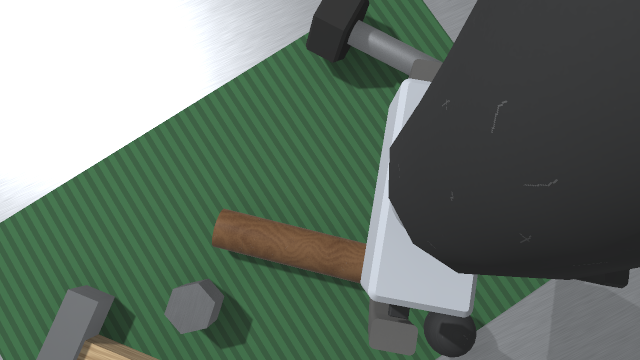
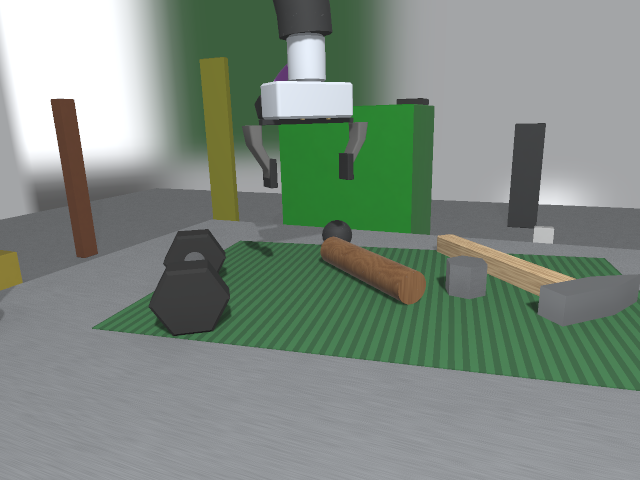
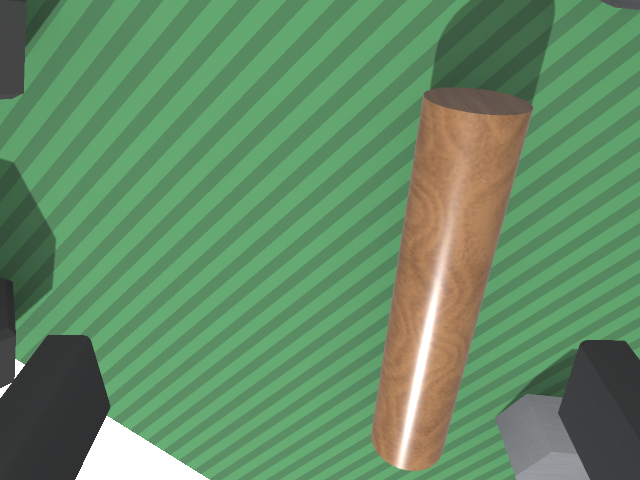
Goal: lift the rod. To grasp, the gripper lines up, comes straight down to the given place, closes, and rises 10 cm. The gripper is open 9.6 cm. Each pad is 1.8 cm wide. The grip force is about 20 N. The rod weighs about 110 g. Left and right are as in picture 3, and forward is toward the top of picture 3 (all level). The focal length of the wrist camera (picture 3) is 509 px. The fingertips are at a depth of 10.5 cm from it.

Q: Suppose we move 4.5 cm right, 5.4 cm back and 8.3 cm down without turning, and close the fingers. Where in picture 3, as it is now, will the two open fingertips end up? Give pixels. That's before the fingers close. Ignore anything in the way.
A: (323, 324) and (565, 326)

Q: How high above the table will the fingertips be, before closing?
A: 3.4 cm

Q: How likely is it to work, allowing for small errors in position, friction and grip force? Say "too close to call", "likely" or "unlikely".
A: unlikely

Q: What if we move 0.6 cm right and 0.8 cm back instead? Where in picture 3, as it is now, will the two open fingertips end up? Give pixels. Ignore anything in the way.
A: (139, 401) and (589, 407)
